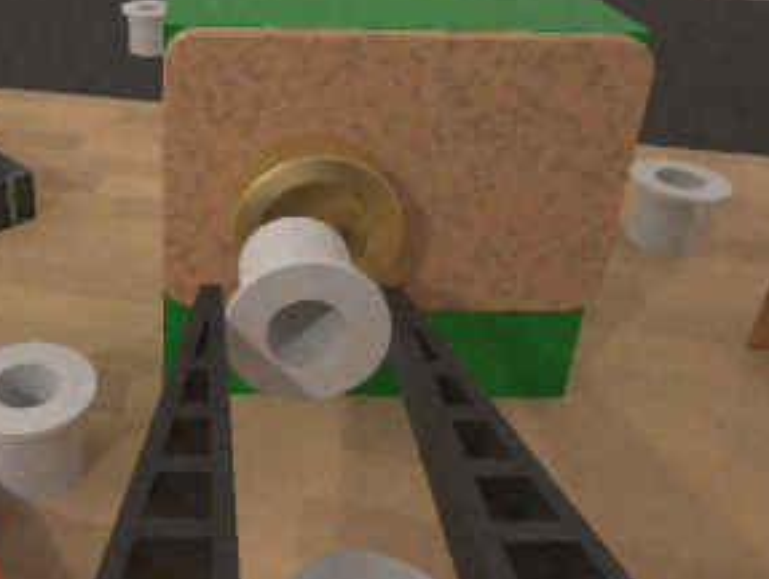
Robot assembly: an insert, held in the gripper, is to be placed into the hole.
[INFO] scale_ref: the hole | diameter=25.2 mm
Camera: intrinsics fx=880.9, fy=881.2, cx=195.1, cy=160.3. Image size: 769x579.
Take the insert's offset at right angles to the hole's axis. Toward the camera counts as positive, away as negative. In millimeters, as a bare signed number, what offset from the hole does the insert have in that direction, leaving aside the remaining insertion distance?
-2
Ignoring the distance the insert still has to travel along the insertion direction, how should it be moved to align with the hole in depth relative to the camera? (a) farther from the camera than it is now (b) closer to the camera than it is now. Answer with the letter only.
b
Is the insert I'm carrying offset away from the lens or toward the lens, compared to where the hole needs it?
It's offset away from the lens.
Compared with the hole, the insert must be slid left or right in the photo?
Right
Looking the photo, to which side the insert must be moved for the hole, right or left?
Right
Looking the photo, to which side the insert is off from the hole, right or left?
Left
